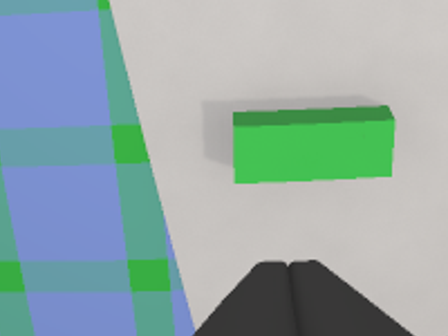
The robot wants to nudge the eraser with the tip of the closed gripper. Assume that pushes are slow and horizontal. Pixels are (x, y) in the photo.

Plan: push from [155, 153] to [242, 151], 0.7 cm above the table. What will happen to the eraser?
It slides along with almost no turn.
